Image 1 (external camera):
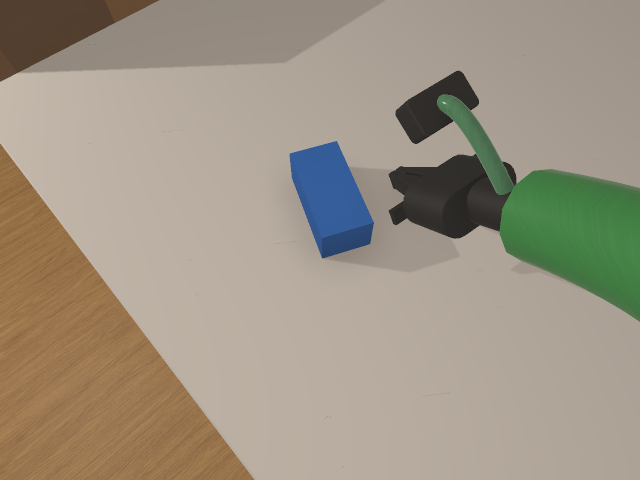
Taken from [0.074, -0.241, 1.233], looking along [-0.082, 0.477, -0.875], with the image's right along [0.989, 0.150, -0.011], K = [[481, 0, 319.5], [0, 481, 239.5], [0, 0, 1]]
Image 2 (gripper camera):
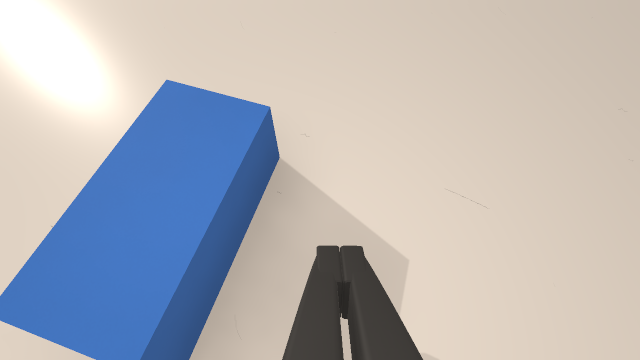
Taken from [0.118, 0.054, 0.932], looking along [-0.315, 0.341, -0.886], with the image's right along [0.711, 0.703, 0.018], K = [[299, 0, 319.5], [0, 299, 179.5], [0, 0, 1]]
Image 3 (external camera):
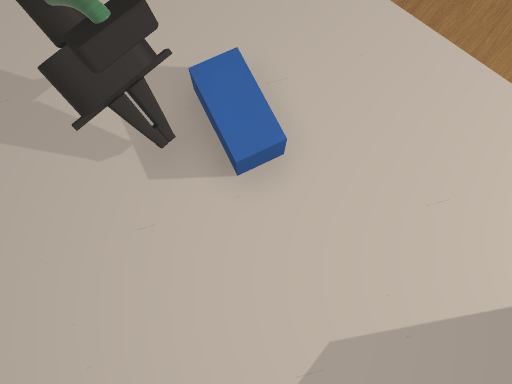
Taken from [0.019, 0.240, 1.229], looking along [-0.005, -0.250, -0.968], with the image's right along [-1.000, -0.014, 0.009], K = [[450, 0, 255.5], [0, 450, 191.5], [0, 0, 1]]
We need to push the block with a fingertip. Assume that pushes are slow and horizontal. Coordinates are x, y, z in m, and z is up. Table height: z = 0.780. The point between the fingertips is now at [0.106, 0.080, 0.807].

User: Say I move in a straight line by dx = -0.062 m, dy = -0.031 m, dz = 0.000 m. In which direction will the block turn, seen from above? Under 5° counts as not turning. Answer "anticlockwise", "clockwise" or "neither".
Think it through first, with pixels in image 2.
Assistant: The push goes from [338, 263] to [189, 214].
In image 2, it goes mostly left.
The center of mass is at [176, 212]. Projected to the push's height, it's at [172, 208].
The push's line passes through the center of mass.
Pushing left, through the center of mass, slides it with almost no turn.
Answer: neither
